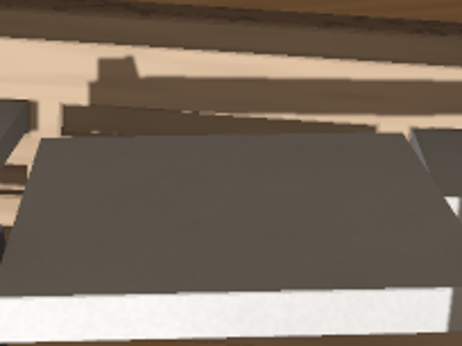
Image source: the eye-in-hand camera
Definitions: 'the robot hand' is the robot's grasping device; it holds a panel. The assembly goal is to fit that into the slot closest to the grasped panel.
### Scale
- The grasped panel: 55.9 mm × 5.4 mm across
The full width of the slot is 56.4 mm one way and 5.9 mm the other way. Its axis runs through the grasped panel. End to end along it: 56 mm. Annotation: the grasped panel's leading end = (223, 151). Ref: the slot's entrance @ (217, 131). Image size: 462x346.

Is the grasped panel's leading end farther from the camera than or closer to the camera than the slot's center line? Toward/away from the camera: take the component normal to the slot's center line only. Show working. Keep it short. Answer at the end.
Leading end at (223, 151), slot at (217, 131)
Gap along the axis ≈ 27.6 mm
Pushed straight in, it lands at (229, 102)
Its miss has a component of 30.8 px closer to the camera
Scale that way ≈ 5.38 px/mm
Offset = 30.8 / 5.38 = 5.7 mm
Final answer: closer

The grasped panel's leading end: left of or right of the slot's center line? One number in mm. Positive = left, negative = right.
-1.3

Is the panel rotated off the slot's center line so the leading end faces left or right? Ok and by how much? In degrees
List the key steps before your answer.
Leading end at (223, 151)
50 mm back along its center line: (245, 293)
If it were straight, that would be at (203, 289)
The difference has a component of 41.5 px right
At about 8.79 px/mm, that's 41.5 / 8.79 = 4.7 mm
Its tail end leans asin(4.7 / 50) = 5° that way, so its leading end points left
Final answer: left, 5°

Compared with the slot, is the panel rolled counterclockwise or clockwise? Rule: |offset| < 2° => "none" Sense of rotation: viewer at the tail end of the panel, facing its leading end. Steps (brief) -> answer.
Across its leading end, its midline runs from (41, 153) to (401, 148)
Matched to the slot, that would run from (41, 144) to (401, 157)
So it's rolled about 3° counterclockwise
Final answer: counterclockwise
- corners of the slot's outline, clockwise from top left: (61, 105), (377, 126), (374, 157), (60, 136)
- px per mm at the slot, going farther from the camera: 5.3
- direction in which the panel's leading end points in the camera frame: [-0.05, -0.22, 0.97]
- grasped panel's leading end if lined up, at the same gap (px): (209, 184)
